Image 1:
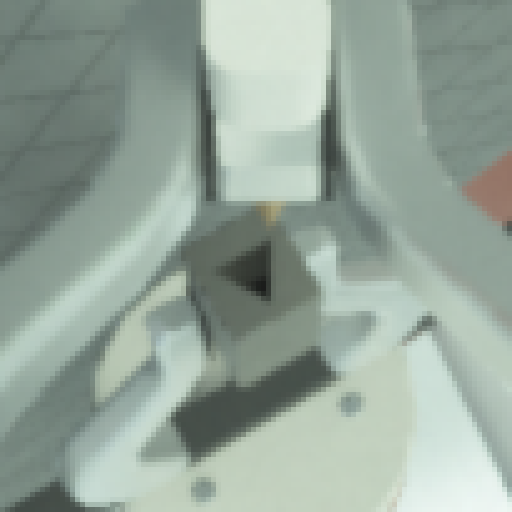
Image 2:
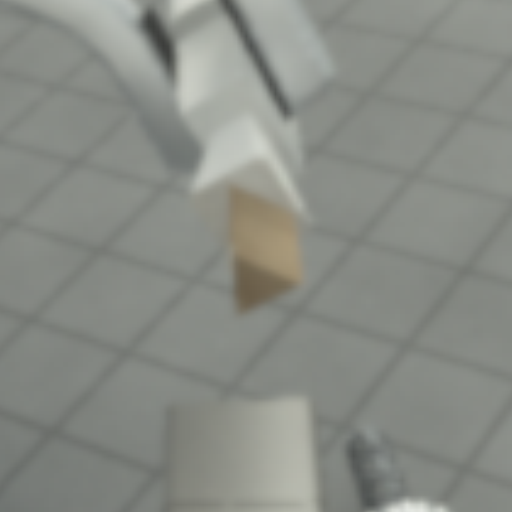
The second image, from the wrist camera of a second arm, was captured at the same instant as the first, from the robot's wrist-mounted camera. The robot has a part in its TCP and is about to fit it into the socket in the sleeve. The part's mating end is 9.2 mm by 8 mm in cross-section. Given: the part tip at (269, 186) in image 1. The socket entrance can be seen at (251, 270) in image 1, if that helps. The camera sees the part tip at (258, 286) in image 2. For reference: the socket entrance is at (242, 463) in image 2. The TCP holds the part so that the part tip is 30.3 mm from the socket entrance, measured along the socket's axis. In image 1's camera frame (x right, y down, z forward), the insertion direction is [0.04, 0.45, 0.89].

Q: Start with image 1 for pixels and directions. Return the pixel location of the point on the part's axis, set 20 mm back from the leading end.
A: (268, 127)
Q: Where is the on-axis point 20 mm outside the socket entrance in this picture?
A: (247, 217)
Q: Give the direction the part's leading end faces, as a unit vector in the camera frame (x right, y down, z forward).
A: [0.03, 0.37, 0.93]
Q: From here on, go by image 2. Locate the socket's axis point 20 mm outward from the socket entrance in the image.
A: (239, 349)
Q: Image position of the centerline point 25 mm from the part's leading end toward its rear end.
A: (246, 167)
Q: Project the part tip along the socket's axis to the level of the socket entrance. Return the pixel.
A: (267, 450)
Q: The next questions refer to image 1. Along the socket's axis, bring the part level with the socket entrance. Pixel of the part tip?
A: (272, 271)
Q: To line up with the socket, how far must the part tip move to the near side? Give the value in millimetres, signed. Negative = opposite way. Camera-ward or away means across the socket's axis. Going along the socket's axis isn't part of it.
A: -0.3
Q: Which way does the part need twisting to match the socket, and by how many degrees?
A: Counterclockwise, 30°
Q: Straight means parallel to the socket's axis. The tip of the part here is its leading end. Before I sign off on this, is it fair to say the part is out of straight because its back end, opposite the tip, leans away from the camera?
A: No
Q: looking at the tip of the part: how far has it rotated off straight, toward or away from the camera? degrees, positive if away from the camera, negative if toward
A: +5°
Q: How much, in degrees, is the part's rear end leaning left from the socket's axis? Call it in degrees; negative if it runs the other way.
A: 0
